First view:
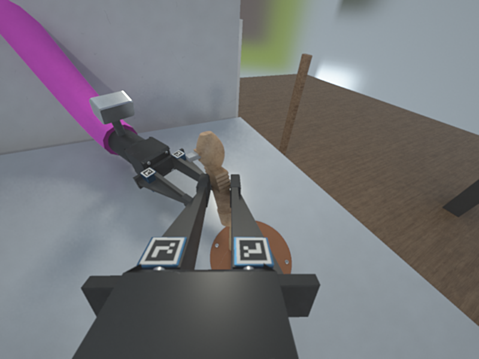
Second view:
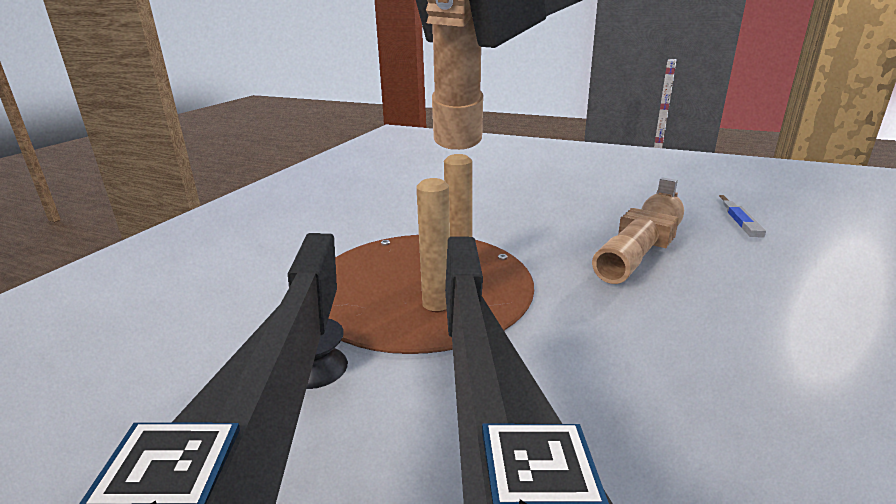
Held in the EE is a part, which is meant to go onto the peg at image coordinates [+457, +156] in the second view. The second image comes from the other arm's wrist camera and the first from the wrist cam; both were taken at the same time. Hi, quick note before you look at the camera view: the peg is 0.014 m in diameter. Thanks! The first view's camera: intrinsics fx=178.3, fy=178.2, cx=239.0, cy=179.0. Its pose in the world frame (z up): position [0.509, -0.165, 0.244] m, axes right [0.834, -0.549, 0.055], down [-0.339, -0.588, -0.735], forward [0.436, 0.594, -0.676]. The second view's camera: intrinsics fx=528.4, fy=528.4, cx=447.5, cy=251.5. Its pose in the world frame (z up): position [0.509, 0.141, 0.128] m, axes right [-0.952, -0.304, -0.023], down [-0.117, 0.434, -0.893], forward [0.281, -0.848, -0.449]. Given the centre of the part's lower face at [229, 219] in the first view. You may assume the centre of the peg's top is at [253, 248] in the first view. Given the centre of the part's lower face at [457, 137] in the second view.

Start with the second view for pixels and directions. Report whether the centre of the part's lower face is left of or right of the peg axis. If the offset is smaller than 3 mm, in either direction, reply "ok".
ok
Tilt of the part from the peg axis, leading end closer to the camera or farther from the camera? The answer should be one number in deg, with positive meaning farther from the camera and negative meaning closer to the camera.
+16
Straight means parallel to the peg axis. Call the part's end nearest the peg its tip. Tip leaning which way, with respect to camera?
Away from the camera.
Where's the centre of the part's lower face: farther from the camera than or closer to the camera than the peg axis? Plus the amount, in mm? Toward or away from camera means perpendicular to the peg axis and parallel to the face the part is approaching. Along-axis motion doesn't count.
Closer, 37 mm
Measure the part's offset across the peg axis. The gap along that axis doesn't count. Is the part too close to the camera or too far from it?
Too close
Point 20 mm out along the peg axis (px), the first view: [255, 239]
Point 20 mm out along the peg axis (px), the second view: [457, 115]
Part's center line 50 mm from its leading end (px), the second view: [457, 9]
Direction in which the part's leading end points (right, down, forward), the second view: [0.02, 0.74, 0.68]
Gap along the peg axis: 19 mm
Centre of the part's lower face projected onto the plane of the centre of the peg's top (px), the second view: [458, 181]
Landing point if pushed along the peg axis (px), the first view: [229, 229]
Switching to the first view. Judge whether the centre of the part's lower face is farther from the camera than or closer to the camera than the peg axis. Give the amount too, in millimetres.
Farther, 20 mm
